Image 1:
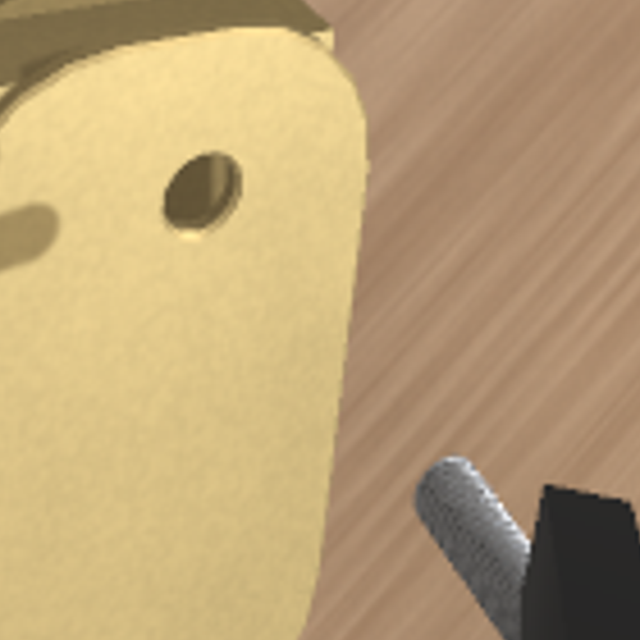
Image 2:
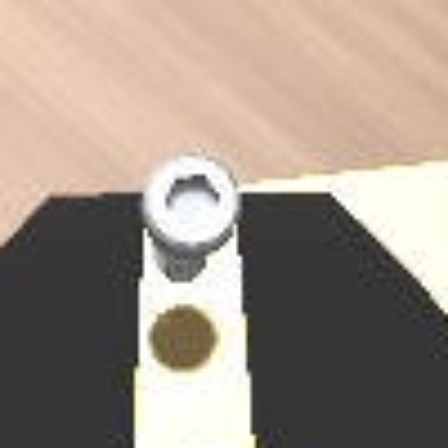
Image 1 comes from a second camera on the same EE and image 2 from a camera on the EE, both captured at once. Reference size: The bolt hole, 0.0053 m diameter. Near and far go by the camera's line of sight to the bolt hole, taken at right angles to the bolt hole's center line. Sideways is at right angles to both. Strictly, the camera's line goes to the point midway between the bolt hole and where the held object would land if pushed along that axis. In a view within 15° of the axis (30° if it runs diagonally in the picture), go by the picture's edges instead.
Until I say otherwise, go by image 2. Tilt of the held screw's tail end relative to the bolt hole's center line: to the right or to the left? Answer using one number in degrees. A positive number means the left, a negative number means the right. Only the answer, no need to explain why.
-2.9
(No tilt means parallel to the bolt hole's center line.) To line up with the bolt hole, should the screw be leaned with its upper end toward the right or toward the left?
Its upper end should be leaned toward the left.
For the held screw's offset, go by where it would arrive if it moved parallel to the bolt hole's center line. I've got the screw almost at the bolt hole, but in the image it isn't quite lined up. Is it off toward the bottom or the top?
bottom
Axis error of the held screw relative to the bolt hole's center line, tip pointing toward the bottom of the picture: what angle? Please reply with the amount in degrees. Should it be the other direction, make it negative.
-2.8
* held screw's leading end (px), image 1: (443, 486)
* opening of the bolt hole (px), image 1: (202, 196)
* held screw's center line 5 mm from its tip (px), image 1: (485, 546)
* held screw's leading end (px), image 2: (179, 256)
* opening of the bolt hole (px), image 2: (183, 338)
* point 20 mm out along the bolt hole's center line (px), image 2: (181, 286)
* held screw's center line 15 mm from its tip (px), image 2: (189, 211)
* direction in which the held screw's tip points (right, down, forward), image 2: [-0.04, 0.27, 0.96]
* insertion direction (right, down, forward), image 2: [0.01, 0.31, 0.95]
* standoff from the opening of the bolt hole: 33.0 mm
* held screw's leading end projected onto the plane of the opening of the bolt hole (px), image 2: (183, 347)
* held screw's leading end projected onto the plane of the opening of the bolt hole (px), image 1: (192, 196)
